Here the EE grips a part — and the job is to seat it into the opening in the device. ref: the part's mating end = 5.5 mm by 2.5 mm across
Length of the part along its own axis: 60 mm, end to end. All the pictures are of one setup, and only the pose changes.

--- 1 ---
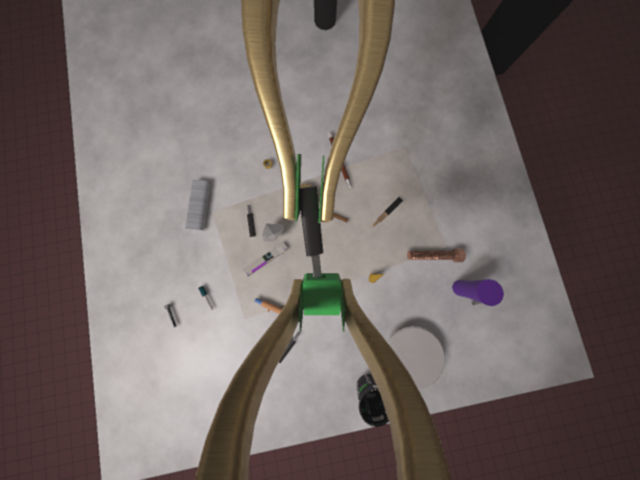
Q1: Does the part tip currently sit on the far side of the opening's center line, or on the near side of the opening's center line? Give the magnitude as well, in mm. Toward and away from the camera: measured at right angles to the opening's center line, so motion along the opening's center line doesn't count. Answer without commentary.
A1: Near side, 2 mm

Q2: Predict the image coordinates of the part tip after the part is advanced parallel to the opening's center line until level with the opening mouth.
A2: (317, 277)

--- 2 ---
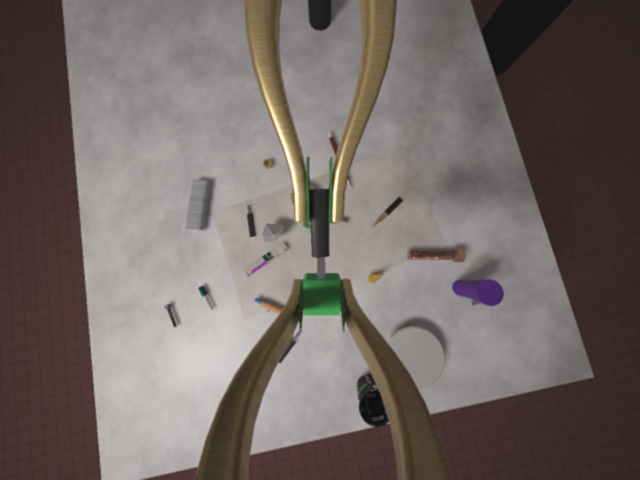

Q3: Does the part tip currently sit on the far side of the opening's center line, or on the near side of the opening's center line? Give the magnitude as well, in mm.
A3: Near side, 3 mm

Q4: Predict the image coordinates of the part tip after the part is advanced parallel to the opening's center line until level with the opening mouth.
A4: (321, 278)

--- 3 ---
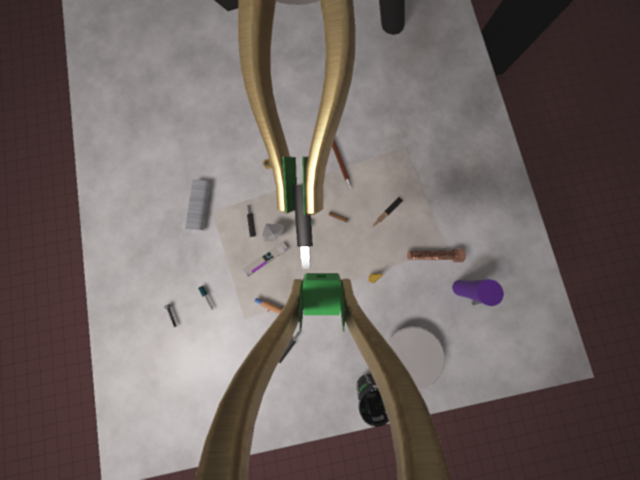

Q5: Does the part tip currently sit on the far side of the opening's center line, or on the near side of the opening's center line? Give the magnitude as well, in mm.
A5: Far side, 11 mm

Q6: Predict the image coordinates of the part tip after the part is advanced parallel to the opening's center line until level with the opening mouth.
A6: (306, 269)

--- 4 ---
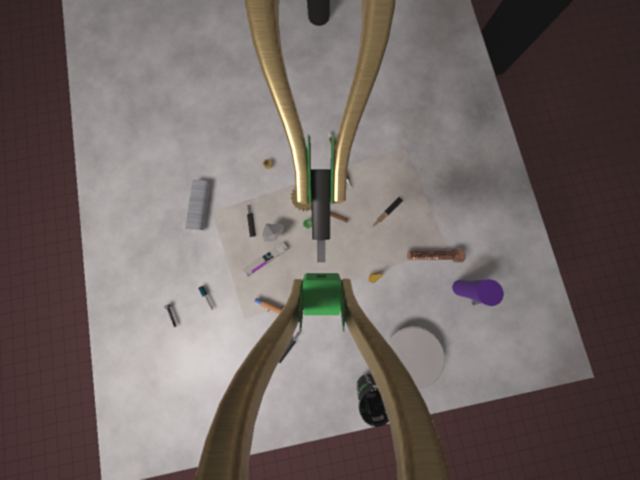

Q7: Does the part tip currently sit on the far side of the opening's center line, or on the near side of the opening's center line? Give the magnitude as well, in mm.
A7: 0 mm

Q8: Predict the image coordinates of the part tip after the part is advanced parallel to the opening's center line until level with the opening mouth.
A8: (321, 276)

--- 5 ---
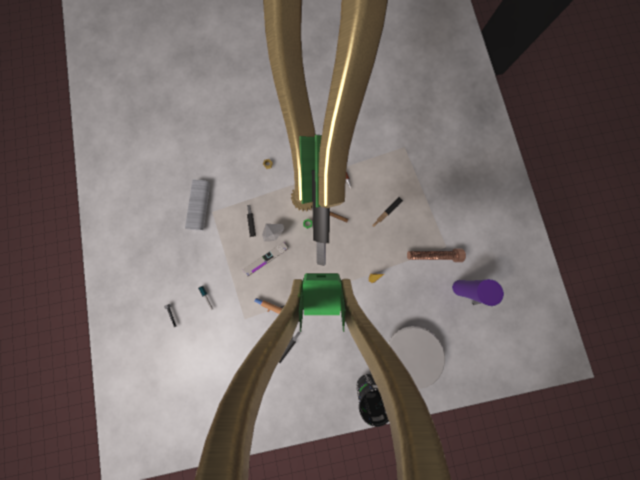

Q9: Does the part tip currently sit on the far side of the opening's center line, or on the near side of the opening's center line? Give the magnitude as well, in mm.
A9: Near side, 3 mm

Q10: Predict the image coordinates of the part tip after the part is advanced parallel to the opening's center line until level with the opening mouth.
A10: (321, 278)

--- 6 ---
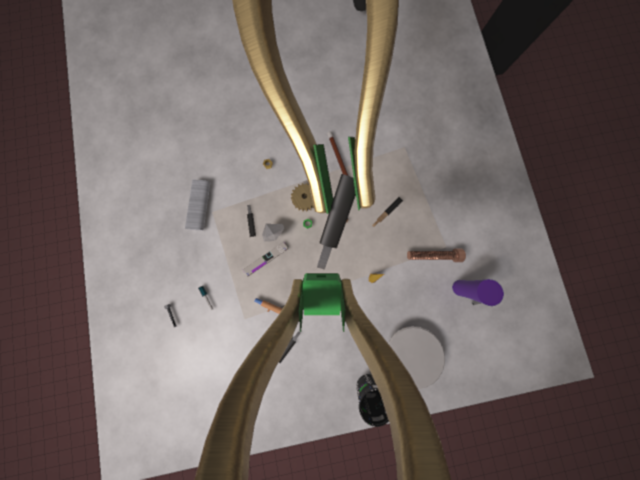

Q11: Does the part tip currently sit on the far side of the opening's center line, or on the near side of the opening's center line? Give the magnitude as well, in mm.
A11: Near side, 6 mm

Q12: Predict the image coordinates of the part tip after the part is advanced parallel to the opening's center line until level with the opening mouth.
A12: (320, 280)
